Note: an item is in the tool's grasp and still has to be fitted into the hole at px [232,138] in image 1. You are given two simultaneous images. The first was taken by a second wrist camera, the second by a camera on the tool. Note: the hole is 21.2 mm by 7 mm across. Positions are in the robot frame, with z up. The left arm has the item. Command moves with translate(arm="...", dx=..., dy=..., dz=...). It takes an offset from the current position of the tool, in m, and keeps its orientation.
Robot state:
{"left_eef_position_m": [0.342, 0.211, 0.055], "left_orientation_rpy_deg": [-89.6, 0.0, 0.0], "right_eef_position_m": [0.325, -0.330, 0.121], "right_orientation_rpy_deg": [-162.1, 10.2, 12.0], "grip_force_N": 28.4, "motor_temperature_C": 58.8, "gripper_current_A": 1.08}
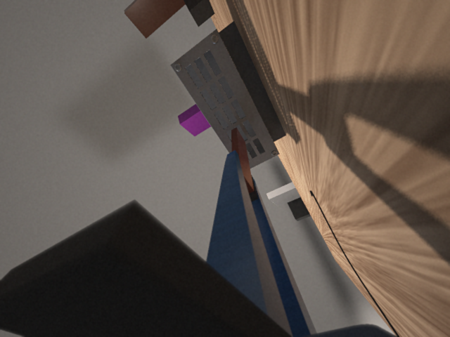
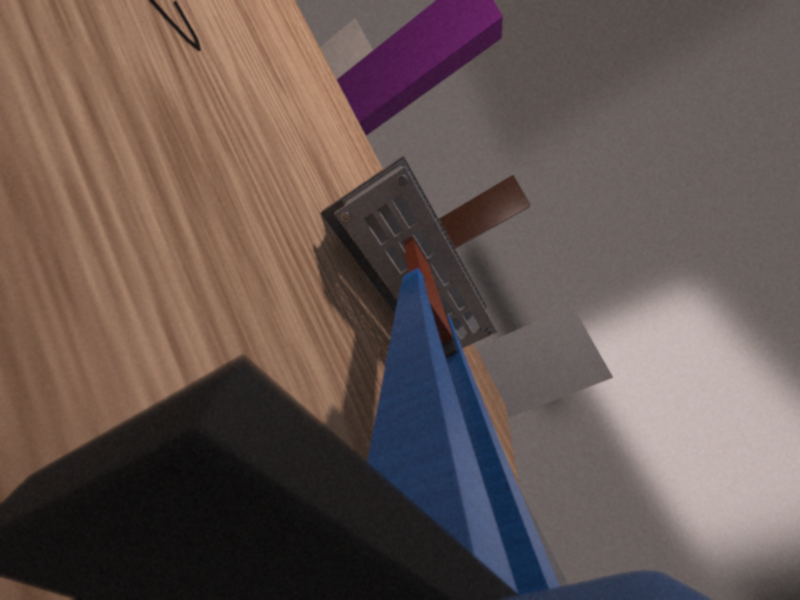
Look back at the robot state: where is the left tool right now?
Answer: [0.342, 0.211, 0.055]
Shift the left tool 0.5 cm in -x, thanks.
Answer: translate(arm="left", dx=-0.005, dy=0.000, dz=0.000)
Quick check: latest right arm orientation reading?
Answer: [-162.1, 10.2, 12.0]
